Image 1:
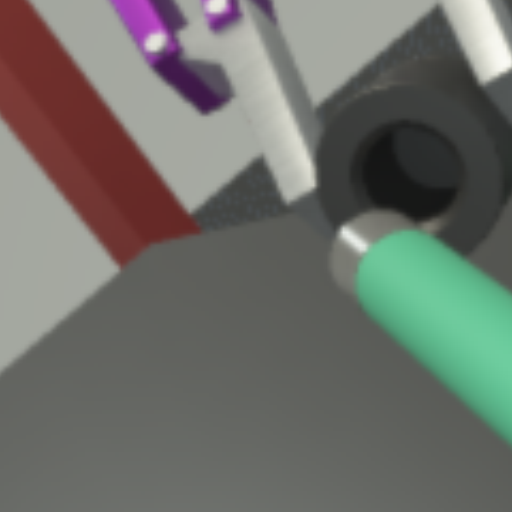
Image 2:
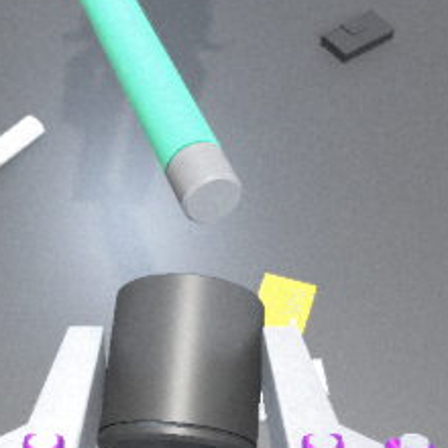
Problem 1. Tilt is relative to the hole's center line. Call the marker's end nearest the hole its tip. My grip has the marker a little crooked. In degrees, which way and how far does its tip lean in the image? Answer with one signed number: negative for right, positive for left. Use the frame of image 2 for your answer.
-24°
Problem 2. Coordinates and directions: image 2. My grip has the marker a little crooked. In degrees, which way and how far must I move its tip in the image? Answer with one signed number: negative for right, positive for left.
24°
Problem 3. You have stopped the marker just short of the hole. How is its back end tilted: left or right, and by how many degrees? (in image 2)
Left, 24°
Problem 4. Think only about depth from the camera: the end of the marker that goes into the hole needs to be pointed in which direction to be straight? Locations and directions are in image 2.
Away from the camera
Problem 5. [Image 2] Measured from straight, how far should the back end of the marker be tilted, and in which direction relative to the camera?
18°, toward the camera
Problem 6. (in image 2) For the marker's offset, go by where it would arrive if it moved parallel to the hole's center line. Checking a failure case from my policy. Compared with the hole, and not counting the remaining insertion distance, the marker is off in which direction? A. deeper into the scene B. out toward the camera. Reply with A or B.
A
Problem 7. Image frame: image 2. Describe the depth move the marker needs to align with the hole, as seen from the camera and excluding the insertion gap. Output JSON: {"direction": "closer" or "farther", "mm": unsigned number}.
{"direction": "closer", "mm": 5.7}
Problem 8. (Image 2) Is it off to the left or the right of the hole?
right
